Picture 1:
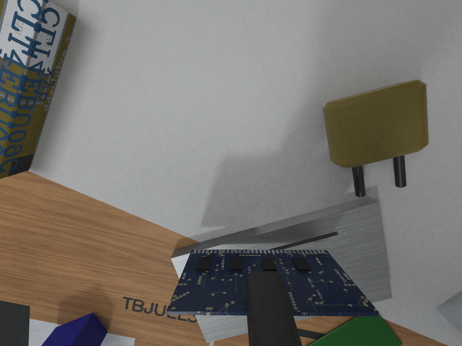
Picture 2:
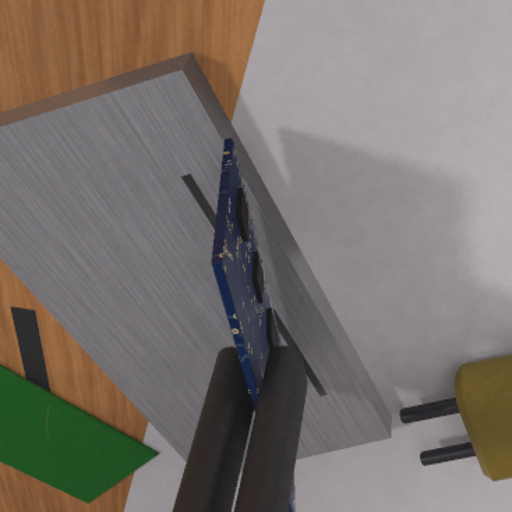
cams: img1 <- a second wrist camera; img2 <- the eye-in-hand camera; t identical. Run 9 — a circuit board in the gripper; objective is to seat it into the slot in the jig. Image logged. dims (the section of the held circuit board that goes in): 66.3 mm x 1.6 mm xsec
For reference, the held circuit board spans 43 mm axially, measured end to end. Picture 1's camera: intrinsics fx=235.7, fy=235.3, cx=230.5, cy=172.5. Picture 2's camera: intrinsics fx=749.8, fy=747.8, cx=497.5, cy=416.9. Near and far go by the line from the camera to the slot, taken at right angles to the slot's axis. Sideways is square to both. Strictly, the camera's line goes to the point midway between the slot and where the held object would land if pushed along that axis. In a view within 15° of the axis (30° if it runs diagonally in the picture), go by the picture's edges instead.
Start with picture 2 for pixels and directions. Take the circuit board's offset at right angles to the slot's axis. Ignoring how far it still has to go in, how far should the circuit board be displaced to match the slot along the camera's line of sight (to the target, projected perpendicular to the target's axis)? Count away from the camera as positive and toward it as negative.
+8.3 mm
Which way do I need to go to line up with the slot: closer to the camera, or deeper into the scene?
Deeper into the scene.
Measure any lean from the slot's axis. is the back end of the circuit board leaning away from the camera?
no
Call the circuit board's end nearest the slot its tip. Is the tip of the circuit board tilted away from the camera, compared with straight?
Yes
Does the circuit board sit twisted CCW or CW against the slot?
It sits twisted 16° CW.
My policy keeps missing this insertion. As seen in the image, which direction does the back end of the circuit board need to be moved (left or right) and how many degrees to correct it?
Left, 7 degrees
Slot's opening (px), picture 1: [273, 250]
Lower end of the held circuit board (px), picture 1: [258, 251]
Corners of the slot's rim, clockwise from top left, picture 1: [212, 264], [336, 231], [336, 235], [213, 267]
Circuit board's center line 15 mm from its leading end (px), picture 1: [261, 266]
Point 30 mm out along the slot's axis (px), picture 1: [287, 294]
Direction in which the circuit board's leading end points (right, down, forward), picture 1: [0.02, -0.13, 0.99]
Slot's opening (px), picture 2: [264, 300]
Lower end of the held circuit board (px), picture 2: [263, 281]
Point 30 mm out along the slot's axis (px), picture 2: [242, 389]
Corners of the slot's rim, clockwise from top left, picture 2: [182, 179], [192, 176], [326, 392], [319, 394]
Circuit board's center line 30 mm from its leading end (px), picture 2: [261, 369]
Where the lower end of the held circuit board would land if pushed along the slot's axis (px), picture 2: [265, 271]
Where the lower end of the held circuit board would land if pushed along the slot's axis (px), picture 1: [257, 246]
